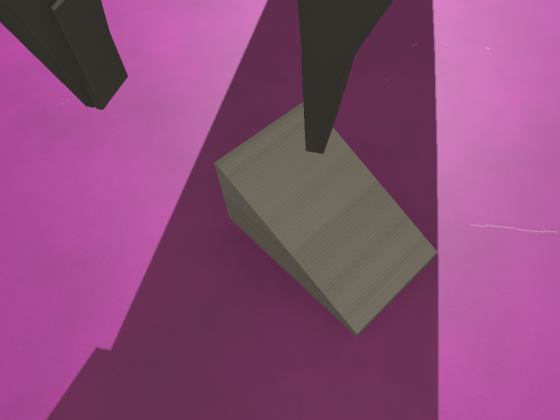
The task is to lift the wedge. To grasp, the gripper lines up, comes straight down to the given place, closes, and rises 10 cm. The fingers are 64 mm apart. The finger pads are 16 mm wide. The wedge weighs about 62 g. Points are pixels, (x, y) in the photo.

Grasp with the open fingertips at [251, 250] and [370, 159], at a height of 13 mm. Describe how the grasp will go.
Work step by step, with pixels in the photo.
Way in: clear.
The fingers overlap it by 16 mm from their tips.
Width at the pads: 46 mm
Once gripped, the pads press on it head-on.
Weight: about 62 g
Center of mass: [312, 204], 0 mm horizontally from the middle of where it's gripped
The pads can hold that.
Answer: It's held firmly, and lifts cleanly.
